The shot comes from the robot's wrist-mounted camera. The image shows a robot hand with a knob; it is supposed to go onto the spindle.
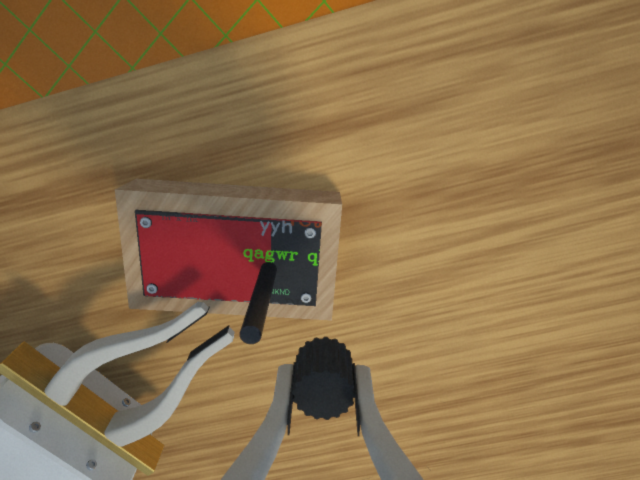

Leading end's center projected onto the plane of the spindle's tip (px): x=323, y=355
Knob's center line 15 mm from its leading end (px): x=323, y=388
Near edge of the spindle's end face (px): x=250, y=328
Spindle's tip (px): x=250, y=336

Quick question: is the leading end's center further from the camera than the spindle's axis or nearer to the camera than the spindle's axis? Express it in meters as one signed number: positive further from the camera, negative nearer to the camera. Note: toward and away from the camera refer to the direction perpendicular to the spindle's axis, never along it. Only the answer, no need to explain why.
+0.0051
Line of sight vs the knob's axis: 39 degrees
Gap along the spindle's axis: 0.0026 m
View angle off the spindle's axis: 36 degrees

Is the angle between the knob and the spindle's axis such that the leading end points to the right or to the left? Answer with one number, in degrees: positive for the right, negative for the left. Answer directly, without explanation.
+1
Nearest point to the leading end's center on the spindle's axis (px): x=249, y=340
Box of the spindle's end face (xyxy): [240, 327, 259, 344]
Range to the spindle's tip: 15.8 cm
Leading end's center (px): x=324, y=359
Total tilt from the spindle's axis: 1 degree
